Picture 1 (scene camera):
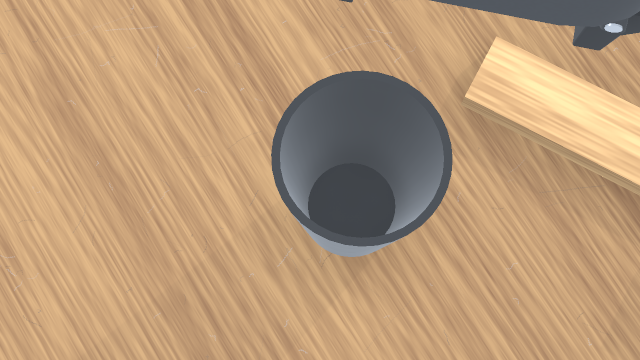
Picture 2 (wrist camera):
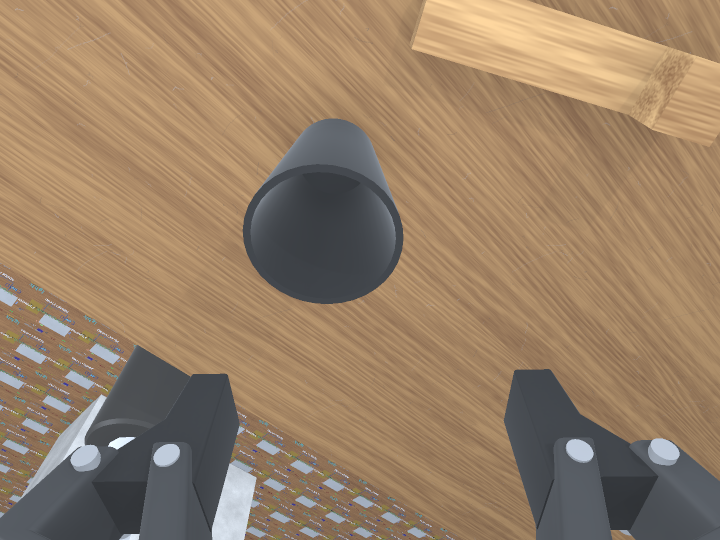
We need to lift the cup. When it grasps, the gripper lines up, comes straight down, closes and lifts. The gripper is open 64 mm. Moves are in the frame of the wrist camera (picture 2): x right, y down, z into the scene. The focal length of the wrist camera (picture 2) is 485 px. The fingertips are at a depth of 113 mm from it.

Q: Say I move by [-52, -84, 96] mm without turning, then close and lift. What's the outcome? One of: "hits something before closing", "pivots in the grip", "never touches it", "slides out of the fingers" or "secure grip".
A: hits something before closing
